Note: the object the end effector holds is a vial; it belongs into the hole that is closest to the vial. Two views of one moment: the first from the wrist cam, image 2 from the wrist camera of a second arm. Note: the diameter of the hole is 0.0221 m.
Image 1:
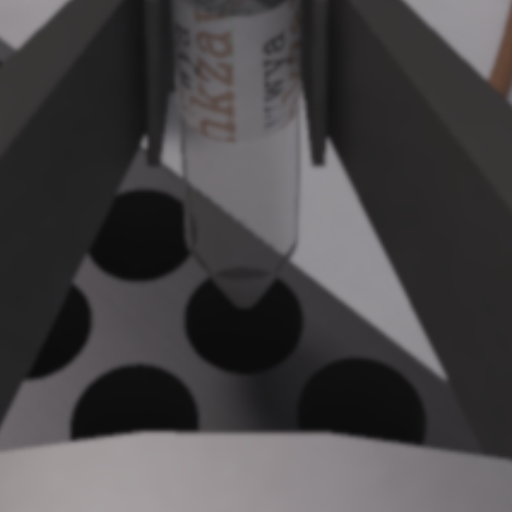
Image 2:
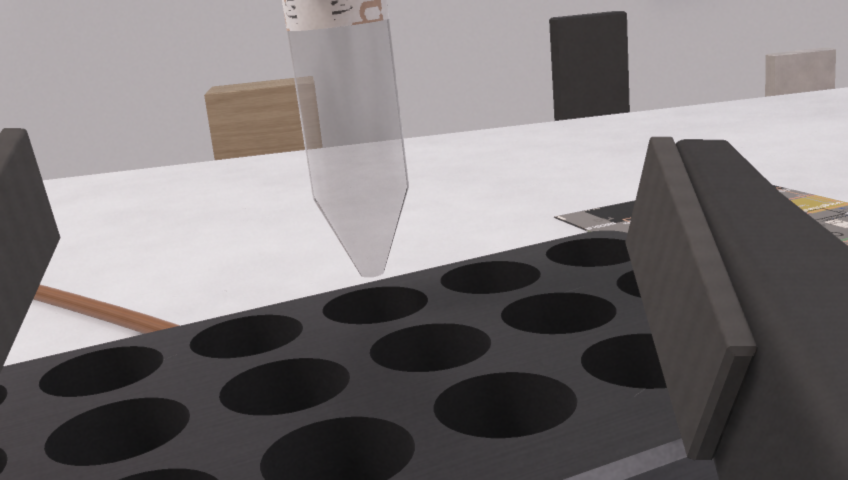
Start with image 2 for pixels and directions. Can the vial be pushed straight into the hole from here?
Yes. It's lined up and straight, so guide it straight in.
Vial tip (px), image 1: x=244, y=296
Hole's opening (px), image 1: x=243, y=318
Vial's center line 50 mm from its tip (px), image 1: x=239, y=96
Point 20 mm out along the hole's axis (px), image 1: x=244, y=248
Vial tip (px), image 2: x=372, y=273
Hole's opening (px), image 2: x=375, y=304
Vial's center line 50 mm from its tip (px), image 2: x=338, y=25
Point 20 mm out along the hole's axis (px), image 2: x=364, y=211
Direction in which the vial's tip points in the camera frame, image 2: [0.11, 0.95, 0.29]
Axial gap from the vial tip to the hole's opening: 6.7 mm
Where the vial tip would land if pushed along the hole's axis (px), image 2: x=375, y=304
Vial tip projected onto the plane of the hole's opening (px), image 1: x=244, y=319
